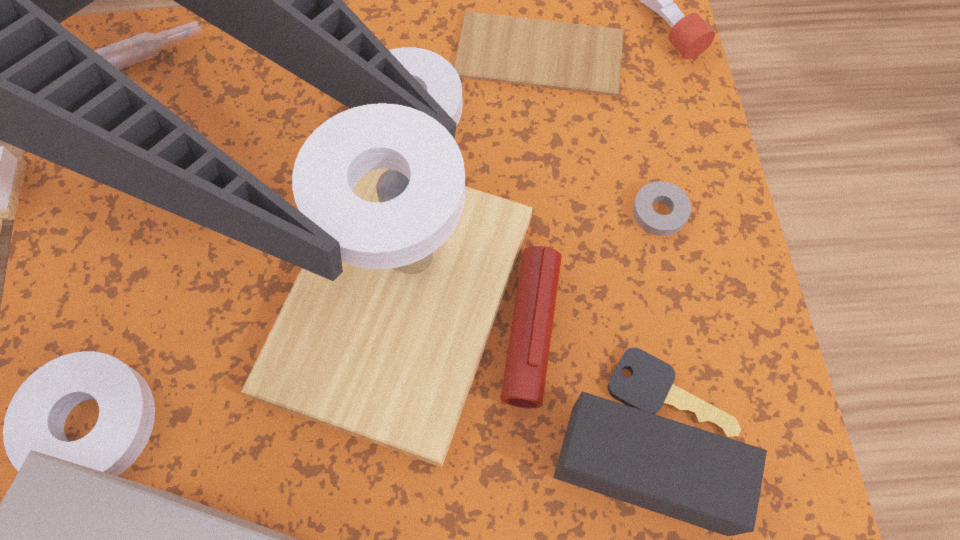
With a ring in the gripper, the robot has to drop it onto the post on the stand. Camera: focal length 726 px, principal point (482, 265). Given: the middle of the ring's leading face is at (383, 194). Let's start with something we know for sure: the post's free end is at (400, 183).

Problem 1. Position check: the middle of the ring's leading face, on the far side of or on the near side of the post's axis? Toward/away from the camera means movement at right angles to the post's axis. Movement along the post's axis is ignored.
near side
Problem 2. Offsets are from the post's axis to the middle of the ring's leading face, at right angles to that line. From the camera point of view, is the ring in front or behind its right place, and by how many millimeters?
In front, 10.3 mm
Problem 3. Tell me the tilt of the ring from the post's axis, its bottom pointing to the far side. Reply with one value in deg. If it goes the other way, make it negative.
0.0
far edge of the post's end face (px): (397, 168)
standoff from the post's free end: 13.6 mm
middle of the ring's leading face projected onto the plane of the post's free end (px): (388, 218)
